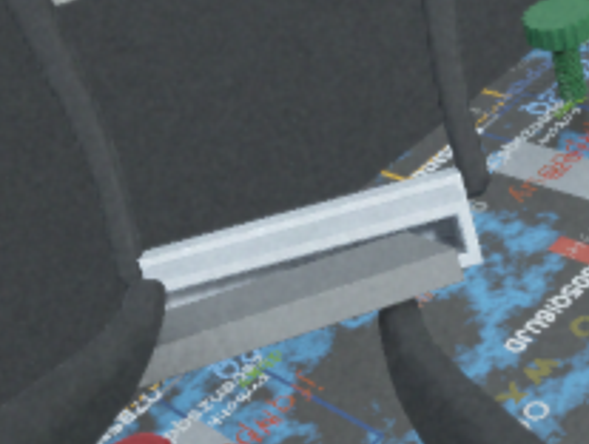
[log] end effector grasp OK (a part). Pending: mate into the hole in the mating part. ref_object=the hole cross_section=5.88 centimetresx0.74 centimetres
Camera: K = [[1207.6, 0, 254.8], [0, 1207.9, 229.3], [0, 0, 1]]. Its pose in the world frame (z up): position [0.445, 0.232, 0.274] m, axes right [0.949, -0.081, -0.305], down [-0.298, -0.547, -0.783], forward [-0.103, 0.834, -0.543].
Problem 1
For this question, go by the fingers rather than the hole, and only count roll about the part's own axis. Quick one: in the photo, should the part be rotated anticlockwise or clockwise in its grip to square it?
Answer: It should be rotated clockwise in its grip.
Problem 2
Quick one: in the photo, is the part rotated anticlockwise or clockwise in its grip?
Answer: It's rotated anticlockwise in its grip.
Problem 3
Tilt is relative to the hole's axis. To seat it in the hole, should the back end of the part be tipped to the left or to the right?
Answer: left
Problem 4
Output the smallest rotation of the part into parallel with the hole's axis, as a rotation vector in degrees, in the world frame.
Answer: [6, -3, -7]
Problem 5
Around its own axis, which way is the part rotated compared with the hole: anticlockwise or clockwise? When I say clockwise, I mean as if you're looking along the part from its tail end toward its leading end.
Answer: anticlockwise
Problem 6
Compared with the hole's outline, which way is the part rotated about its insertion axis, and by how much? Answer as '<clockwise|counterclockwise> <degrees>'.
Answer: counterclockwise 1.9
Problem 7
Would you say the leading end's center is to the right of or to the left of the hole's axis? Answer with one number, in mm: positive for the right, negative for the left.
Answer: -7.9
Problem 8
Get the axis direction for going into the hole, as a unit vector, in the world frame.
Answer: [0.00, 0.92, -0.38]
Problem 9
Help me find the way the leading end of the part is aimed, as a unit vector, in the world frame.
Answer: [-0.14, 0.87, -0.48]
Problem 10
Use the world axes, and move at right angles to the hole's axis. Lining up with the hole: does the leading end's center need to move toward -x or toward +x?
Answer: +x
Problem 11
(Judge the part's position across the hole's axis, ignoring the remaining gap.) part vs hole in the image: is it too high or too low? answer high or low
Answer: low
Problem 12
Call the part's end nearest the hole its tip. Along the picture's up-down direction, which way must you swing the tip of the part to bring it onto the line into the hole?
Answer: Upward
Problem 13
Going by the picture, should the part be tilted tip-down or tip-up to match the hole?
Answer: tip-up
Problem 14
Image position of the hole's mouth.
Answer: (307, 275)
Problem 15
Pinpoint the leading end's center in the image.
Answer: (264, 292)
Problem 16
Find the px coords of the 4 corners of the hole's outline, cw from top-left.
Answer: (151, 297), (456, 215), (466, 253), (163, 334)
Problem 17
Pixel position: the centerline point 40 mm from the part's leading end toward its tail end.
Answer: (280, 322)
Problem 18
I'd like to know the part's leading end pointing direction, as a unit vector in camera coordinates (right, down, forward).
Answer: [-0.05, -0.06, 1.00]
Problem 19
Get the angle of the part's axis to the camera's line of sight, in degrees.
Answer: 7.3°
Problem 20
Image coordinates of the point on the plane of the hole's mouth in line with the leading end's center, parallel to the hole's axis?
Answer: (265, 286)
